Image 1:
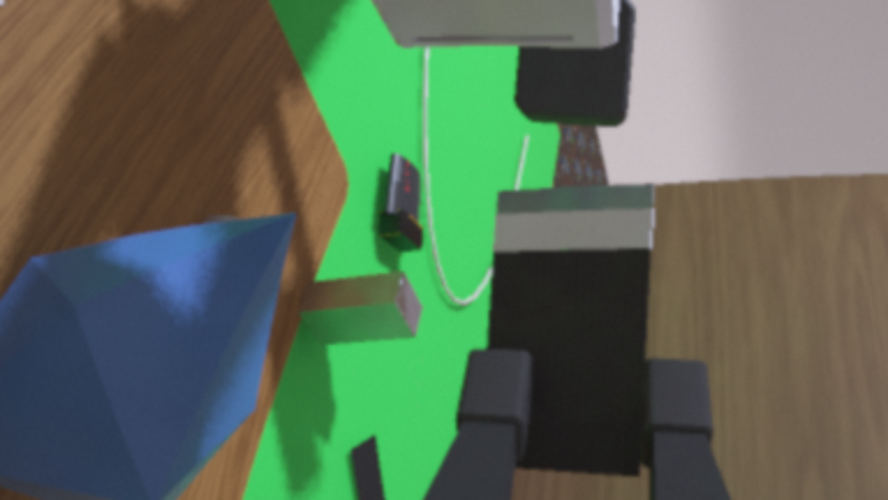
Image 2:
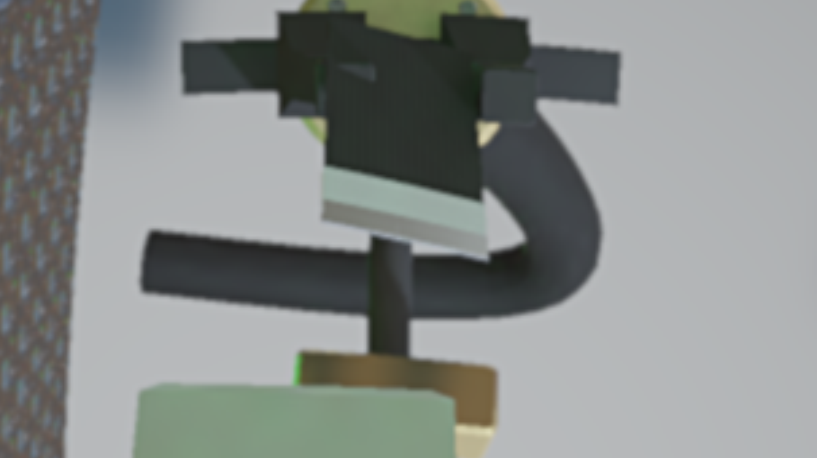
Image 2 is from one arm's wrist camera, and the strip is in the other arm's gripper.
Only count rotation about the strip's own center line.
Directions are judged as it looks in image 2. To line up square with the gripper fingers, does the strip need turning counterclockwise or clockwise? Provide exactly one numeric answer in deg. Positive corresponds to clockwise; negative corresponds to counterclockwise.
-19
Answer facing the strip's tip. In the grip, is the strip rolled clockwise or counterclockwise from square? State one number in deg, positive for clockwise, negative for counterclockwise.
19
